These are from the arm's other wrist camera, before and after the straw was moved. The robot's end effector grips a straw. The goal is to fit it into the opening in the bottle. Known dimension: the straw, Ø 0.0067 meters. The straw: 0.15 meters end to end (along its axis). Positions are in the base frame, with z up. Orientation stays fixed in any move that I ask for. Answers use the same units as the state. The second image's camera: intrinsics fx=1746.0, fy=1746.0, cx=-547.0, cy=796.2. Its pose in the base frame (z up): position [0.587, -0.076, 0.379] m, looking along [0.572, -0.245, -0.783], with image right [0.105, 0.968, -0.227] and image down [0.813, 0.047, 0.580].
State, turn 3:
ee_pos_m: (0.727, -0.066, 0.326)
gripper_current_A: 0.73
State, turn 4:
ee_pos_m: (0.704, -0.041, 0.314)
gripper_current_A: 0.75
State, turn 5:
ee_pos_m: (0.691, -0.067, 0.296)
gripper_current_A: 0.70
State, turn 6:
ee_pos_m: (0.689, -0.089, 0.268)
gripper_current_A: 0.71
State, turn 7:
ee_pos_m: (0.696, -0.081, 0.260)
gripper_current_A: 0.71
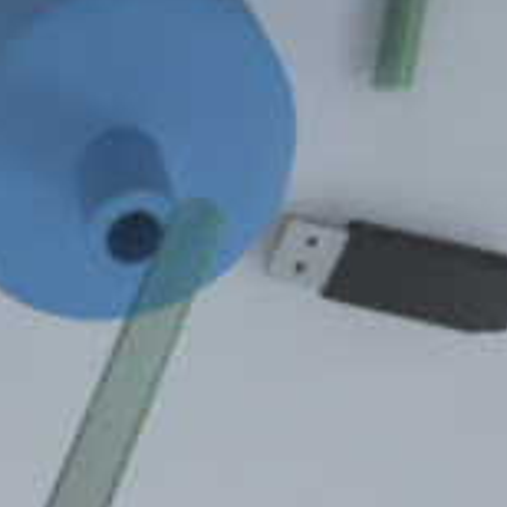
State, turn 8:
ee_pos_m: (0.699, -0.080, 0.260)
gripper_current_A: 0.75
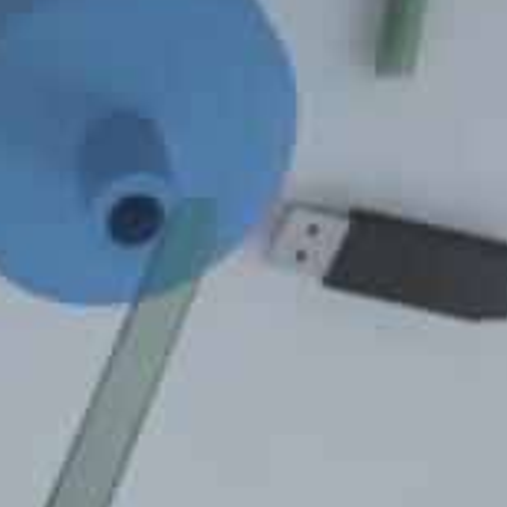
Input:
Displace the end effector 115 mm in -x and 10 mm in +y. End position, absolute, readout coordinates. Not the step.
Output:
(0.584, -0.070, 0.260)
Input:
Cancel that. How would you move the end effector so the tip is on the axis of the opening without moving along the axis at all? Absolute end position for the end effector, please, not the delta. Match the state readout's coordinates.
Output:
(0.702, -0.086, 0.260)
